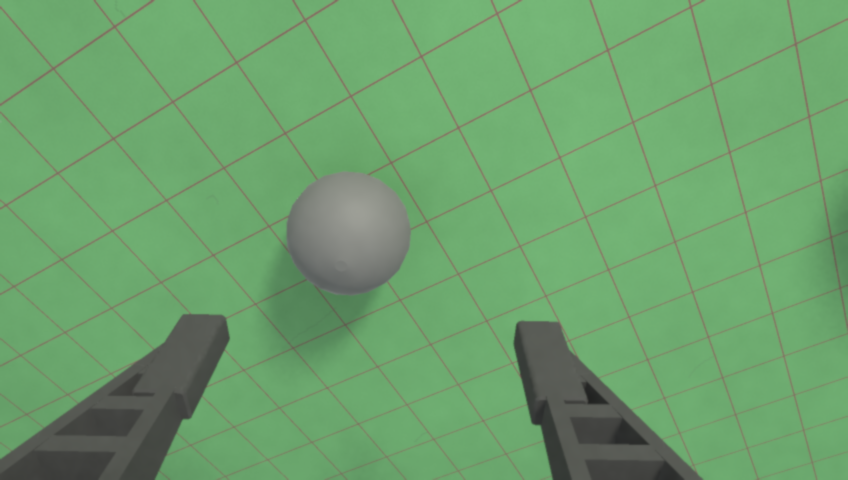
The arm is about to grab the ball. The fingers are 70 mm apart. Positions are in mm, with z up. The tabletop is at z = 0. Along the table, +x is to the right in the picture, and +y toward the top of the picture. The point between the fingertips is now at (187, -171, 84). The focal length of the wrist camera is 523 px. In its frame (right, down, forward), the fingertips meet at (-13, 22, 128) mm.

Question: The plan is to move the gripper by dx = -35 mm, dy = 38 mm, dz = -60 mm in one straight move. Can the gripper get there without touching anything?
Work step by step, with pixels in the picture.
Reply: Path of the gripper's tip: (372, 330) to (269, 109)
Height above the table: 84 mm to 24 mm
Nothing is in the way.
Answer: Yes.

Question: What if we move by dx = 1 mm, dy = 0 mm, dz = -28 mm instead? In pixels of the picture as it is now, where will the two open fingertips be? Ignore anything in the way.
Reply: (261, 266) and (501, 272)

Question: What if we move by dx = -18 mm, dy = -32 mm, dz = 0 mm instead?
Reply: (183, 419) and (438, 423)

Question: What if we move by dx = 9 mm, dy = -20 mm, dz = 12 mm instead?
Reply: (266, 421) and (553, 426)

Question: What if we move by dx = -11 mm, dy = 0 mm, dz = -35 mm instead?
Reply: (229, 253) and (459, 258)
